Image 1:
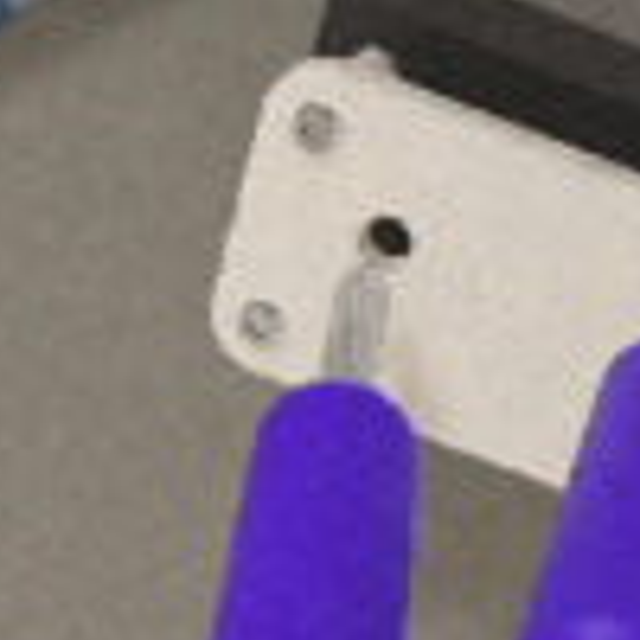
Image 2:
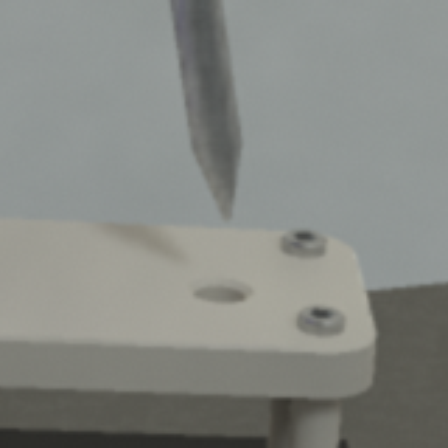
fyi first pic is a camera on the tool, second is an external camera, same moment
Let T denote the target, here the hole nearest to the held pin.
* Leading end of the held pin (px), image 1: (365, 262)
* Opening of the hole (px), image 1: (384, 245)
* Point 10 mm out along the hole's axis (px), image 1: (361, 277)
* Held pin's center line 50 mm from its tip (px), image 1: (322, 547)
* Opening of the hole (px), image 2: (220, 290)
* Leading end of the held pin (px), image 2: (227, 219)
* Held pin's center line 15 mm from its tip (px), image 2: (206, 69)
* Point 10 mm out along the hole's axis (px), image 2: (225, 194)
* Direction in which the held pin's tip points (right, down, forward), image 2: [0.08, 0.87, 0.48]
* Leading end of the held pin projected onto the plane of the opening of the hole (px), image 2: (223, 292)
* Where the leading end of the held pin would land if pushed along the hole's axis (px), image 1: (383, 238)
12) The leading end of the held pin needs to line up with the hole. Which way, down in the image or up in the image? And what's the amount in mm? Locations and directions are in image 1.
Down, 0.7 mm
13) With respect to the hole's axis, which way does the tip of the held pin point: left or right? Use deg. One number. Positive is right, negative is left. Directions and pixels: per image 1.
-9
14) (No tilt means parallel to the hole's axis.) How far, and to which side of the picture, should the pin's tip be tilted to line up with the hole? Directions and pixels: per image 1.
9° to the right
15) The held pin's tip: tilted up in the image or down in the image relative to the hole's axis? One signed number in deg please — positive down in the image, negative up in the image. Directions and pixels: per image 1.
-7
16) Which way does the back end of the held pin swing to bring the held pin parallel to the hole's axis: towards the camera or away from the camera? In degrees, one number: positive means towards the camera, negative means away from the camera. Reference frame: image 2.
+3
